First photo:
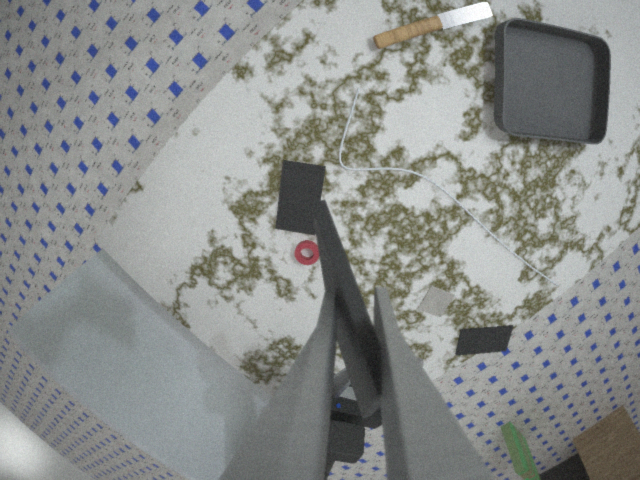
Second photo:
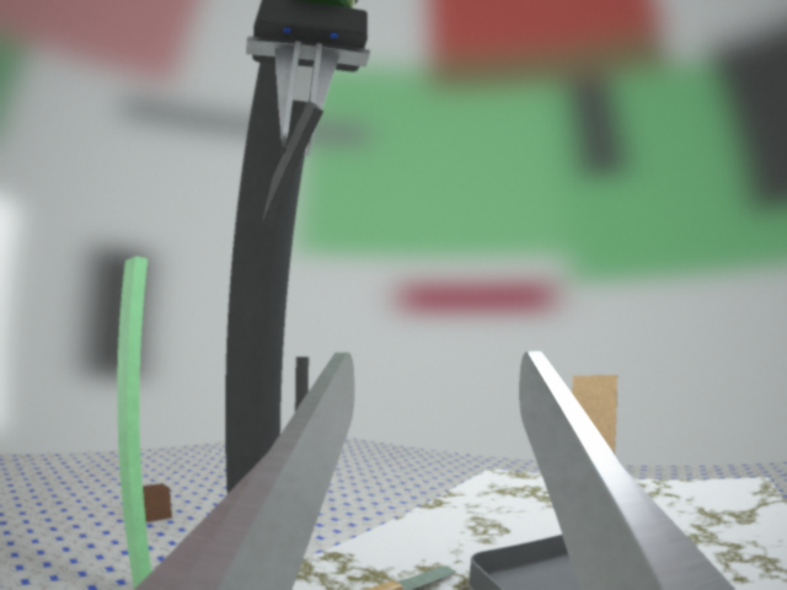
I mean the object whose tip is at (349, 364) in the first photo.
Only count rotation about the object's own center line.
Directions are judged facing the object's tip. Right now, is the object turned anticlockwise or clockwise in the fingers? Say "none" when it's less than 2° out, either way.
clockwise
